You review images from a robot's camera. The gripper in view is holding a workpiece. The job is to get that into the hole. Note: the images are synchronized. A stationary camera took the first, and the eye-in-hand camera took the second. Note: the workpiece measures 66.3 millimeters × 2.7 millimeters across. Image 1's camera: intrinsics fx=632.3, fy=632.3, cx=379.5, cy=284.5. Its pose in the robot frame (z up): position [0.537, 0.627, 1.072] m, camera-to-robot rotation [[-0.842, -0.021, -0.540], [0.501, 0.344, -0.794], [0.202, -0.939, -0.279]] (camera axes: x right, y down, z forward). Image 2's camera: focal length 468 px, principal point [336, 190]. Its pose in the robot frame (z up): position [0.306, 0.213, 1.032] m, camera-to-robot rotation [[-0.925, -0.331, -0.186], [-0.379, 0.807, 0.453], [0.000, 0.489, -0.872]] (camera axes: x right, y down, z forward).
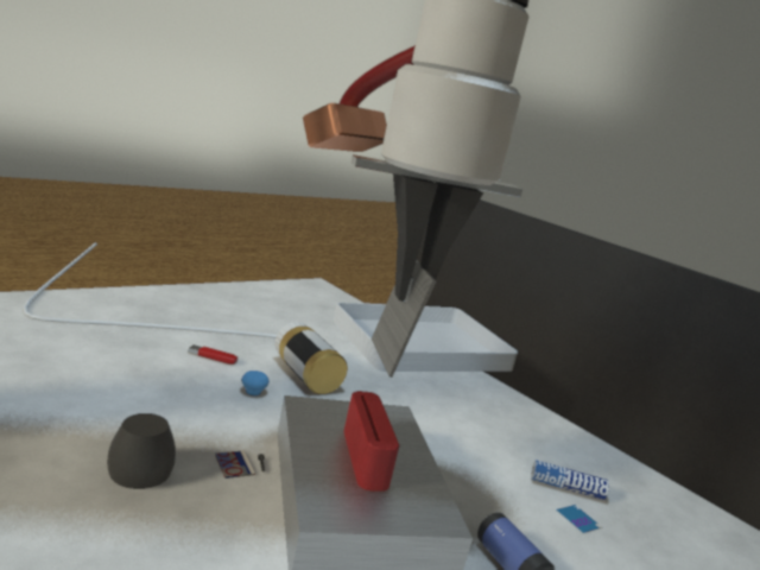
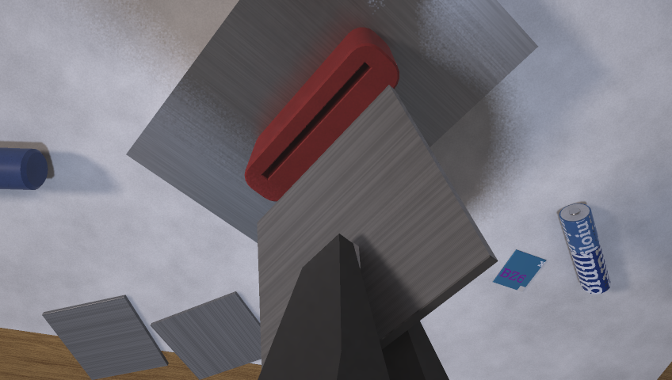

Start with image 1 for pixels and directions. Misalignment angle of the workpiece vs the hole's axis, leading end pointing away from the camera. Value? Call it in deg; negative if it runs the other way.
-4
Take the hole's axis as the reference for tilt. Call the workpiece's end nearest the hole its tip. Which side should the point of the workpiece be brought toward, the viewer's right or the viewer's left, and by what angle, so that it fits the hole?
The viewer's right, 11°
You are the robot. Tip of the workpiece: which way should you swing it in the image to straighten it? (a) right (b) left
a
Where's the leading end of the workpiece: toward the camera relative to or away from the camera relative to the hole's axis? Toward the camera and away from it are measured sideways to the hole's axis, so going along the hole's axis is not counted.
Away
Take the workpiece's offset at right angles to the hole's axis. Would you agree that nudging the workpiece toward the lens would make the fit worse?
No
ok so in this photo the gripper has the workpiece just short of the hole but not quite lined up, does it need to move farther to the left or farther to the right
farther to the right
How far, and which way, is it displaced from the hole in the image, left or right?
2.0 mm left
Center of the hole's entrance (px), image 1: [370, 416]
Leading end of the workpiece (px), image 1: [380, 357]
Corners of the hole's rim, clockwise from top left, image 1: [360, 394], [364, 395], [381, 441], [376, 440]
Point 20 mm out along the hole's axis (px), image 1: [375, 392]
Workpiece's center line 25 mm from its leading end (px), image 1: [394, 327]
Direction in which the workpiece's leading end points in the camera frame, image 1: [-0.39, 0.89, 0.22]
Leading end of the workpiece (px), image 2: [320, 160]
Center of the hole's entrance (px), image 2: [313, 124]
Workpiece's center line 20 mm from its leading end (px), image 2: [329, 197]
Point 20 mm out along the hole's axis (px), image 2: [311, 143]
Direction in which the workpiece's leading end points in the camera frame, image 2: [-0.15, -0.59, 0.79]
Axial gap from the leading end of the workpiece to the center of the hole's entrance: 45.5 mm
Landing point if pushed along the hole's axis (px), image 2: [323, 113]
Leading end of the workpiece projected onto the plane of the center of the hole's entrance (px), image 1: [368, 411]
